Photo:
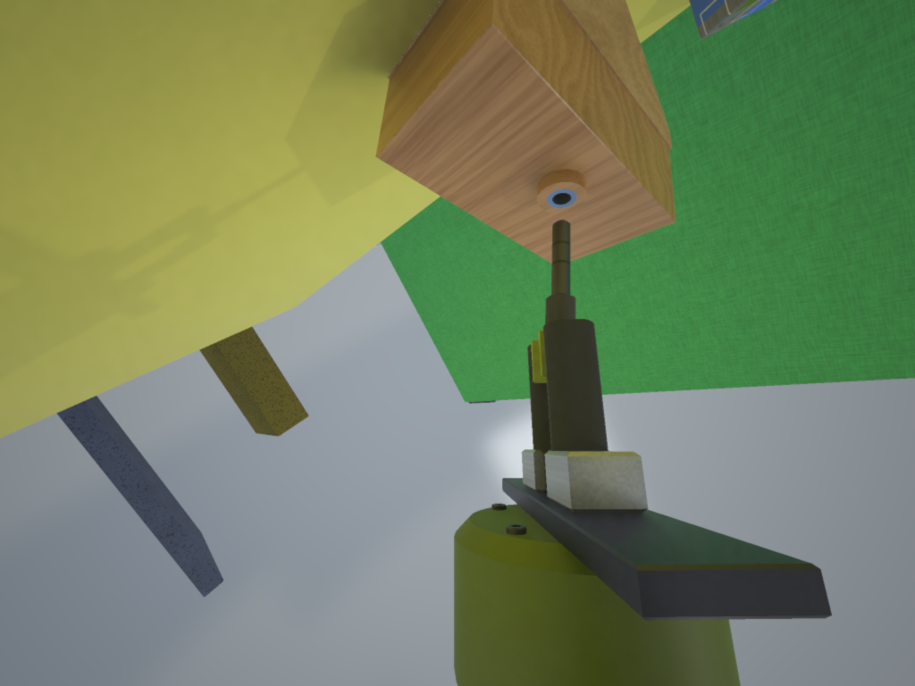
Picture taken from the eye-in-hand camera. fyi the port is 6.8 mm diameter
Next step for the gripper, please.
It's lined up and straight, so guide it straight in.
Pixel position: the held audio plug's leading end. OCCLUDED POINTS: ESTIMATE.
(561, 223)
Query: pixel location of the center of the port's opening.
(561, 198)
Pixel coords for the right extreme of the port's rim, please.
(571, 197)
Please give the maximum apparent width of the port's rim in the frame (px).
19
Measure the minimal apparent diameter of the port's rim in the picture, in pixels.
12
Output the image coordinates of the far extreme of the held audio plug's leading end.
(561, 227)
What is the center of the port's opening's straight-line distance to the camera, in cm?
15.0 cm
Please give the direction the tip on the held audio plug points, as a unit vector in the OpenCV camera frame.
[0.09, -0.96, 0.27]
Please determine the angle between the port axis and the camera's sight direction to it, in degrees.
53
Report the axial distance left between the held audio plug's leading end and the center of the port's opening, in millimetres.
10
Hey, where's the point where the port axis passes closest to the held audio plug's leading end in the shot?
(561, 223)
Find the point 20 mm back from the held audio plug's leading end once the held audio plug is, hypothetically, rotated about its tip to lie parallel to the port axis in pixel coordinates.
(560, 273)
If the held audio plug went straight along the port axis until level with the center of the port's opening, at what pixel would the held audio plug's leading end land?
(561, 198)
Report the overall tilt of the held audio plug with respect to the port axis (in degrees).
0
